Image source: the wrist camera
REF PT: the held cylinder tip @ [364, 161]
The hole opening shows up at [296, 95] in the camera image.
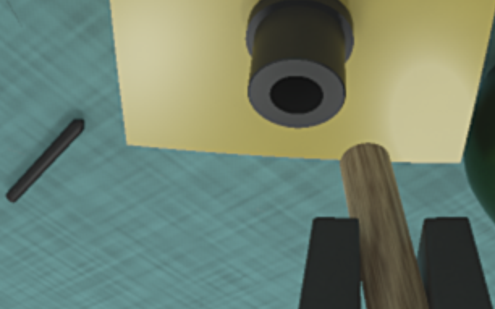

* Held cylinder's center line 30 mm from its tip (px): [390, 277]
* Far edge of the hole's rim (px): [296, 114]
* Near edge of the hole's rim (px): [296, 75]
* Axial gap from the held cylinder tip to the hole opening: 26.0 mm
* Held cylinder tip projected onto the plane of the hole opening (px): [362, 72]

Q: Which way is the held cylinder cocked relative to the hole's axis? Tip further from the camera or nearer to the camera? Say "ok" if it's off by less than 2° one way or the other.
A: Further

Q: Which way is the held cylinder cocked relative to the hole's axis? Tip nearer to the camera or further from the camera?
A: Further

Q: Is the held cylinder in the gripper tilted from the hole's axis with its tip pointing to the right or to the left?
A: Left

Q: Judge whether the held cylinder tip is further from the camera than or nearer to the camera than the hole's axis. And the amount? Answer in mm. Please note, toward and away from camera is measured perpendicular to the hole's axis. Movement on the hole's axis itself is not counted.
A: Nearer, 7.0 mm

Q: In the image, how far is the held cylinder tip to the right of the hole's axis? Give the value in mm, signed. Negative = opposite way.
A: 14.2

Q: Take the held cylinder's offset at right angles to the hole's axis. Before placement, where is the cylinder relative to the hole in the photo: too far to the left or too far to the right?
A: It's too far to the right.
